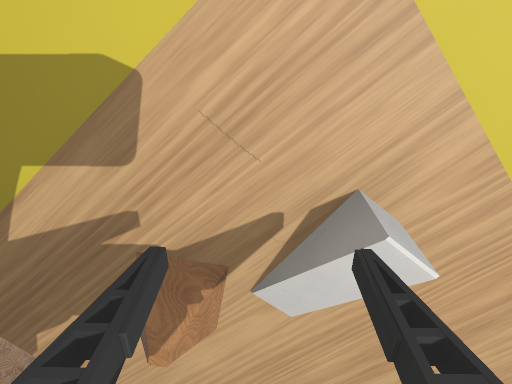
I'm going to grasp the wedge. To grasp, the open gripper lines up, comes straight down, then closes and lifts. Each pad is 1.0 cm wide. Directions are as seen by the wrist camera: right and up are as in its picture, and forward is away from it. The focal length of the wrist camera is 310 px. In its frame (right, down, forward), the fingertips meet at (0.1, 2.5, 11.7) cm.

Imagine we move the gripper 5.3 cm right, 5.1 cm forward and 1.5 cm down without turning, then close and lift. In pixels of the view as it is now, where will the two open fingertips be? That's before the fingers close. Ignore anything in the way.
(292, 264) and (422, 265)

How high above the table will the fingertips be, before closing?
1.2 cm

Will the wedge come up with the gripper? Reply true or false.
false

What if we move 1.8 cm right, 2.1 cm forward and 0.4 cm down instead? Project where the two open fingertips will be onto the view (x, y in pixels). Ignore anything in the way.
(222, 256) and (379, 257)

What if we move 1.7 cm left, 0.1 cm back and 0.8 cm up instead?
(120, 236) and (307, 239)

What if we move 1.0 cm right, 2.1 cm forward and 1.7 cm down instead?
(202, 284) and (359, 286)

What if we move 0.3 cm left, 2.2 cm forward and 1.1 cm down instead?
(175, 270) and (331, 272)

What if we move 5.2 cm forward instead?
(194, 237) and (323, 239)

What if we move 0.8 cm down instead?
(167, 276) and (352, 279)

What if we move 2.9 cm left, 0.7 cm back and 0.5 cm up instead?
(79, 246) and (276, 248)
